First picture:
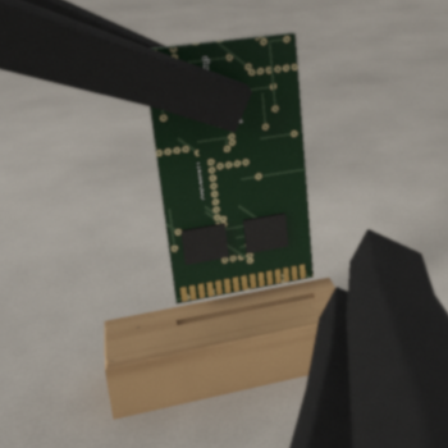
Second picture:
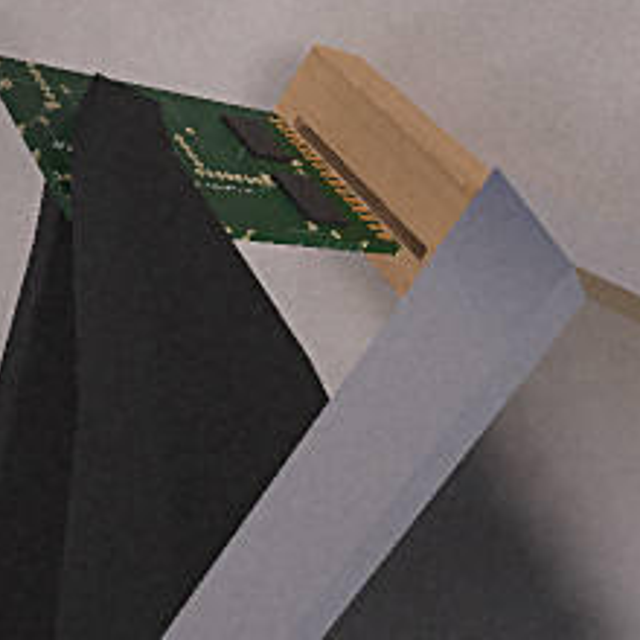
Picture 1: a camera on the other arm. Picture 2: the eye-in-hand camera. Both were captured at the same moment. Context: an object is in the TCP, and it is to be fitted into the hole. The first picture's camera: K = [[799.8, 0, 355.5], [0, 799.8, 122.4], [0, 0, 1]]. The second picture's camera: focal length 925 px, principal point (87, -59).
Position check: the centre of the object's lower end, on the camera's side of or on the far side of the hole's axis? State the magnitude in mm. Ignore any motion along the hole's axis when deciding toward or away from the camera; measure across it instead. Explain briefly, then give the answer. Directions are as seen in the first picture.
The first picture: tip at (246, 289), hole at (247, 308)
The second picture: tip at (332, 178), hole at (353, 181)
Let g be the gap along the axis, d the offset away from the first picture's camera, and s the offset to the right in the first picture
s ≈ 0.1 mm
In the first picture it looks 4.4 mm out along the axis: 0.86 g + 0.5 d = 4.4
In the second picture it looks 0.0 mm across the axis (down is positive): 0.77 d - 0.64 s = 0.0
Solving: g = 5.1 mm, d = 0.1 mm
Final answer: 0.1 mm to the far side
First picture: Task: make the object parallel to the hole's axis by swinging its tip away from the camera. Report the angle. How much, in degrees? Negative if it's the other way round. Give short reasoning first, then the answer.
If it were straight, the object would be seen about 61° from end-on
It's seen about 61° from end-on
Its tail end leans 61 - 61 = 0°
Final answer: 0
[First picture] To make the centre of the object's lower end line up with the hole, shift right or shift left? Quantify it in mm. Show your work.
Tip at (246, 289), hole at (247, 308)
Gap along the axis ≈ 5.1 mm
Pushed straight in, it lands at (248, 308)
Its miss has a component of 0.4 px right
Scale that way ≈ 4.26 px/mm
Offset = 0.4 / 4.26 = 0.1 mm
Final answer: 0.1 mm left
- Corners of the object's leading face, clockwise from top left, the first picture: (175, 301), (312, 274), (313, 277), (176, 304)
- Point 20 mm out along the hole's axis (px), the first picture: (239, 232)
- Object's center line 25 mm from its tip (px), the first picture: (235, 191)
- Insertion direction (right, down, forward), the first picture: [0.05, 0.95, 0.31]
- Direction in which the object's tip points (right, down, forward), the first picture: [0.05, 0.95, 0.31]
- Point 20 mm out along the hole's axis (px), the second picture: (269, 168)
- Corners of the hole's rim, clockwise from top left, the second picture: (298, 114), (428, 249), (419, 261), (291, 125)
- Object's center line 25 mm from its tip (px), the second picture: (220, 160)
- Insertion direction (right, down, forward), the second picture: [0.80, 0.25, 0.55]
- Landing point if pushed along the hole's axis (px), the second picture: (353, 182)
